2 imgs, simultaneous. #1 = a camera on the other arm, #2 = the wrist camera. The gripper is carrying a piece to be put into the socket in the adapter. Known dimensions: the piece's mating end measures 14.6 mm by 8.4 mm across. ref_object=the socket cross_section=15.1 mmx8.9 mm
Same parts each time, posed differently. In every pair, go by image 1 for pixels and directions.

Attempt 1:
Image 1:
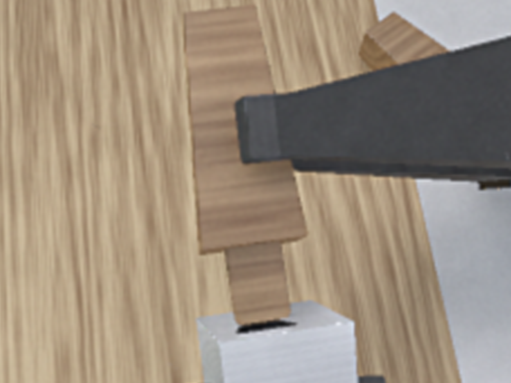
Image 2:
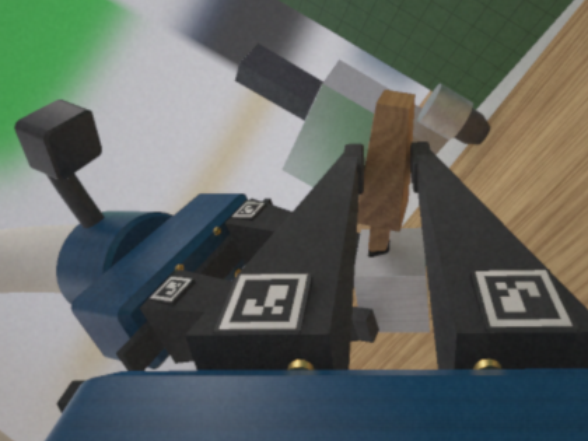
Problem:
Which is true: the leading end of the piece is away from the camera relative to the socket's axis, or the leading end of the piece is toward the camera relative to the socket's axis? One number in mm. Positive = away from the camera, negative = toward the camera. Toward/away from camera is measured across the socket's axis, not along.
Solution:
-0.1
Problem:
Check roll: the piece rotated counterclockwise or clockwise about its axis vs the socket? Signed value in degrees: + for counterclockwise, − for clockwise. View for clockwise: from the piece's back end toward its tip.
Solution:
-8
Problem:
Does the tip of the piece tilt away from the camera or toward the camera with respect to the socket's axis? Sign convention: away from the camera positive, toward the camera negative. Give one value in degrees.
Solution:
-11
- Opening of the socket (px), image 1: [263, 325]

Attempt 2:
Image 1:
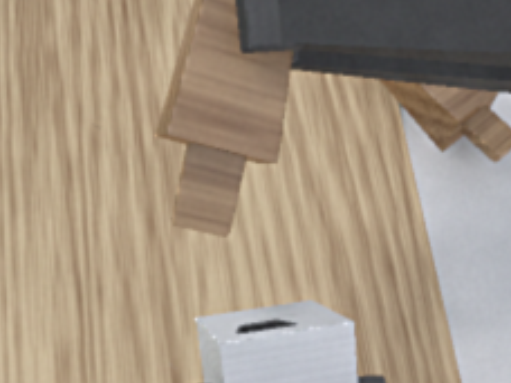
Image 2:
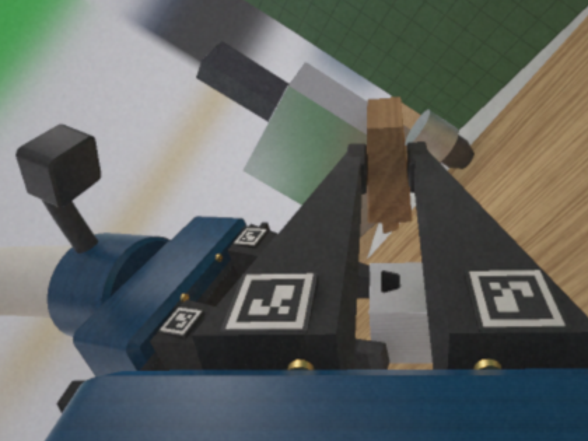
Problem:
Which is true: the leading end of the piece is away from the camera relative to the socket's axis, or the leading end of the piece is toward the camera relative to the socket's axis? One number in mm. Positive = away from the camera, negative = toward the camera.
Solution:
-2.0
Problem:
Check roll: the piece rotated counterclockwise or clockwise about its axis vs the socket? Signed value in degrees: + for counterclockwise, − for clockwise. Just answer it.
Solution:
0
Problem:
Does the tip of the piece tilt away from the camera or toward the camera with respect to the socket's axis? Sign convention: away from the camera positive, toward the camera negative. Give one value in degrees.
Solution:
-3
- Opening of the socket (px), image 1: [263, 325]

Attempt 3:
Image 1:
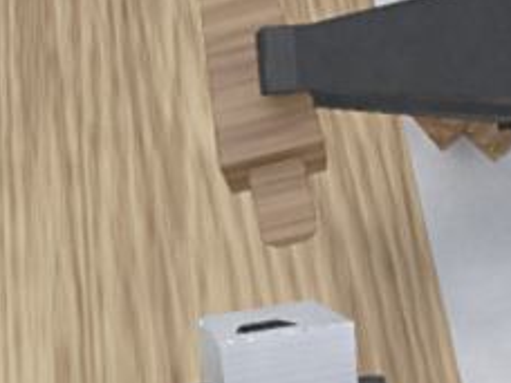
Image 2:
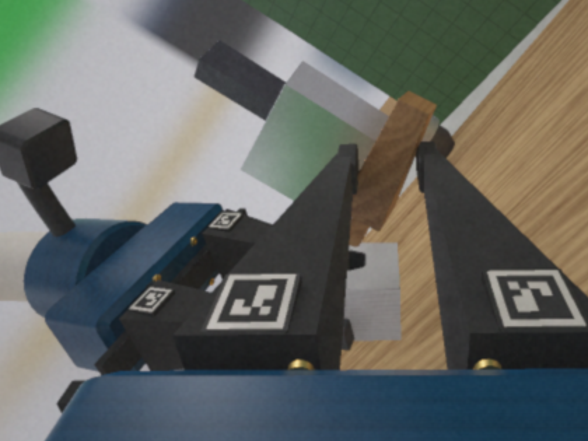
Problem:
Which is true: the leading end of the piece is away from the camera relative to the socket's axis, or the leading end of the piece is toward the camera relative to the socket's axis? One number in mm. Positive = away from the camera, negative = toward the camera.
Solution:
2.7
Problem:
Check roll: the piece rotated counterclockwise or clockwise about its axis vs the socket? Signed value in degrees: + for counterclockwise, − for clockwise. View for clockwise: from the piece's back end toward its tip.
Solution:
-18
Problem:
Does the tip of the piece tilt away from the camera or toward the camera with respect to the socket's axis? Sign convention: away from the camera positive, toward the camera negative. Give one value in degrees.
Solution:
-23
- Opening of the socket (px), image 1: [263, 325]

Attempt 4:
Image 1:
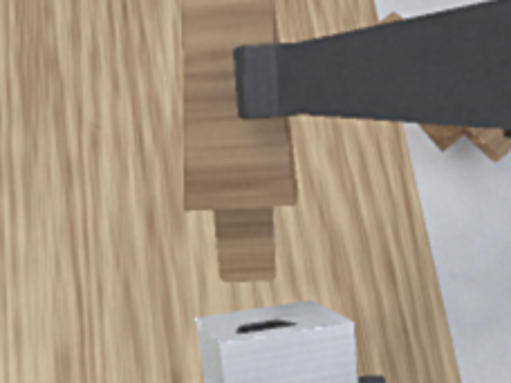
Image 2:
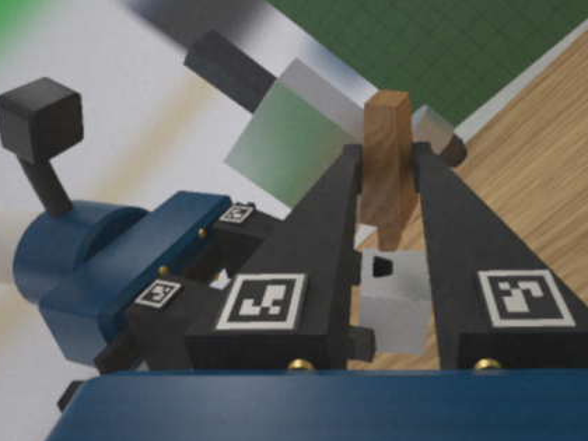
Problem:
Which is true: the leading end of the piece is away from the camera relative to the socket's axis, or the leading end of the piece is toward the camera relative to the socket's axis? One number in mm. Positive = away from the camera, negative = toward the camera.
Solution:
2.7
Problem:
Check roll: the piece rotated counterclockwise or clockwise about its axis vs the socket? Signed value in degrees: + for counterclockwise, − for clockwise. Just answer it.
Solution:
-20
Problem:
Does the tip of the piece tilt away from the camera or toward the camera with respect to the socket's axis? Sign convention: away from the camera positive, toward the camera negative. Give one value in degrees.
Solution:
5
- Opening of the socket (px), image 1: [263, 325]

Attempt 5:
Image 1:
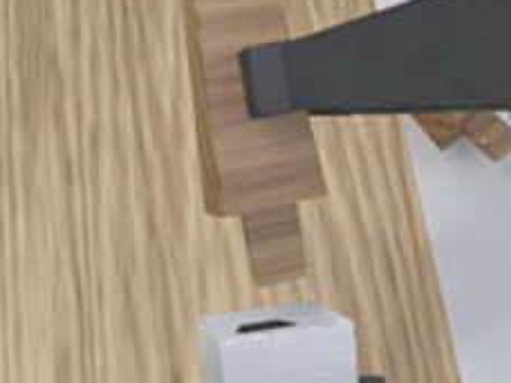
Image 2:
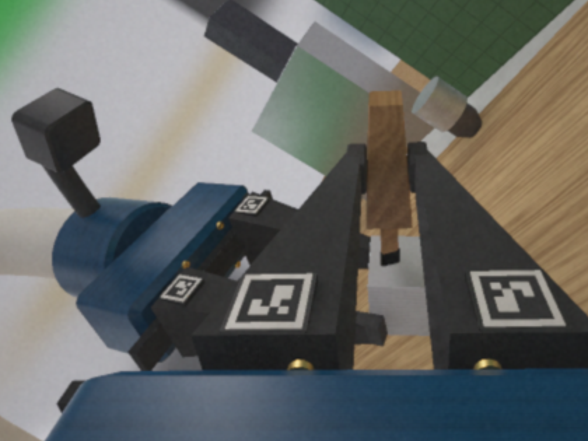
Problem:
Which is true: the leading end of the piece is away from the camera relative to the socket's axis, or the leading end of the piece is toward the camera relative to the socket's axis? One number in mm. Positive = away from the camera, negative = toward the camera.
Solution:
1.1
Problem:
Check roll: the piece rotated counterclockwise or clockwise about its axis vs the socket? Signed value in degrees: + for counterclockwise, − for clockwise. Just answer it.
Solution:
2
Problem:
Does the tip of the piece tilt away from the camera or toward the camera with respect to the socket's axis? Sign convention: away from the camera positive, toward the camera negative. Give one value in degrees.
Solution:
2
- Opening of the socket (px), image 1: [263, 325]
